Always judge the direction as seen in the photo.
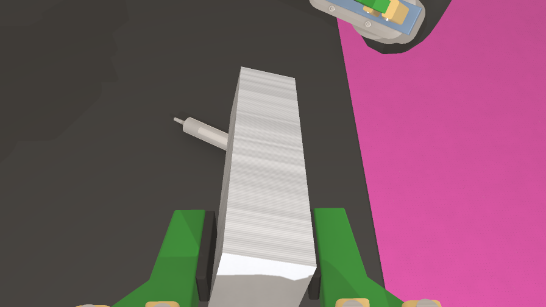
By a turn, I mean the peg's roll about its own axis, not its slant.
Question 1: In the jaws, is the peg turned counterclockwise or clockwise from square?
clockwise
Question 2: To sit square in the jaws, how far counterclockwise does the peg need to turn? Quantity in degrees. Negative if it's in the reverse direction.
14
